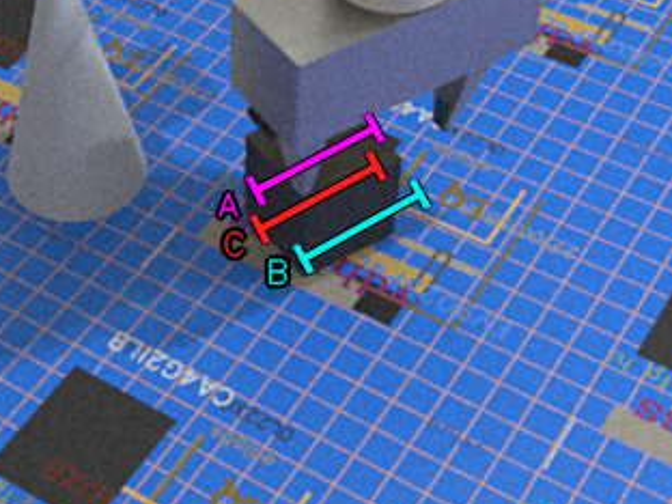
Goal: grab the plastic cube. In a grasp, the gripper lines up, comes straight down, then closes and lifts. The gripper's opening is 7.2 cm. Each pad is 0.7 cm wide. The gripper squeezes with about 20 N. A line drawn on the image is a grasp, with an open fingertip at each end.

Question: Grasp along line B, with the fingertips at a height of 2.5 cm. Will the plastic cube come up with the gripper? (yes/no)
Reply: yes
